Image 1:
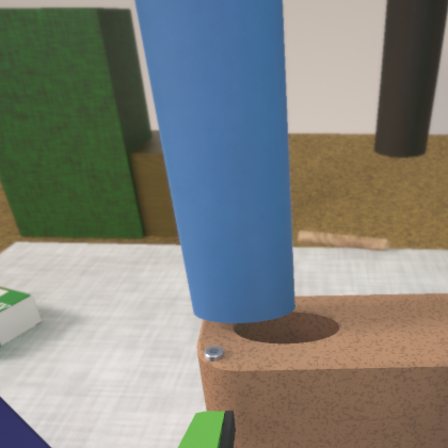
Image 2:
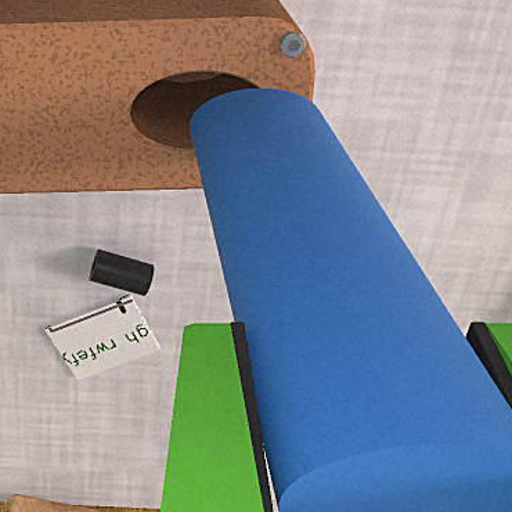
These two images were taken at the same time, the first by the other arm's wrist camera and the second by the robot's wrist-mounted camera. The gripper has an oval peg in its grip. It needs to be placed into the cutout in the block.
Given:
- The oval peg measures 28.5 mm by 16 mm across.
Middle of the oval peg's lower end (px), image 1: (244, 308)
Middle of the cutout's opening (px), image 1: (287, 325)
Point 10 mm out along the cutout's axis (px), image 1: (286, 294)
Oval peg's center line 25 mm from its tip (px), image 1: (233, 218)
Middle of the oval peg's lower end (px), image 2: (256, 124)
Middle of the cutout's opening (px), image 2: (198, 112)
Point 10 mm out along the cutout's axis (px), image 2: (201, 128)
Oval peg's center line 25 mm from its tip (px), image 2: (278, 176)
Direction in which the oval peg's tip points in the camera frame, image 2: [-0.03, -0.55, 0.84]
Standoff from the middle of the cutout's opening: 4.9 mm
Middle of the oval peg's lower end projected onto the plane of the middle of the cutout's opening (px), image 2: (253, 116)
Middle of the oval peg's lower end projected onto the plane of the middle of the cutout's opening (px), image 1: (245, 324)
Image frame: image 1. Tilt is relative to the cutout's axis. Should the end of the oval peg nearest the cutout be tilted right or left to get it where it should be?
left
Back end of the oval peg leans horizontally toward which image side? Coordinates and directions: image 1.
Left
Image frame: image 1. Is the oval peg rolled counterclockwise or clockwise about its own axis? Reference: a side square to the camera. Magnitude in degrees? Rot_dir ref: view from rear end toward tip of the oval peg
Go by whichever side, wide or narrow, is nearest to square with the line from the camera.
8 degrees clockwise
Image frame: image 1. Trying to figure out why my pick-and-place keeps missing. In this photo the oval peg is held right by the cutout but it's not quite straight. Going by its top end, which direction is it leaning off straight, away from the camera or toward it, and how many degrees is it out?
Away from the camera, 2°
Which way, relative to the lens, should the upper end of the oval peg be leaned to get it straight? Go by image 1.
Toward the lens
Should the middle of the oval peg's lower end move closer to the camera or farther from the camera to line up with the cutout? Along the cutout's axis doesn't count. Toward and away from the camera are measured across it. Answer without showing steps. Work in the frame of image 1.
Closer
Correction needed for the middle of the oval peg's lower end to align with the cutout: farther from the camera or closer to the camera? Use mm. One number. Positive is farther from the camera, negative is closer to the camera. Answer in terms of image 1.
-1.8
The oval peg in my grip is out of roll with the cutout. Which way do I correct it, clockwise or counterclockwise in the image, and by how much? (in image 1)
Counterclockwise, by 2°.
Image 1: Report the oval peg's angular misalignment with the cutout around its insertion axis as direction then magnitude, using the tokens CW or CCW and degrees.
CW 2
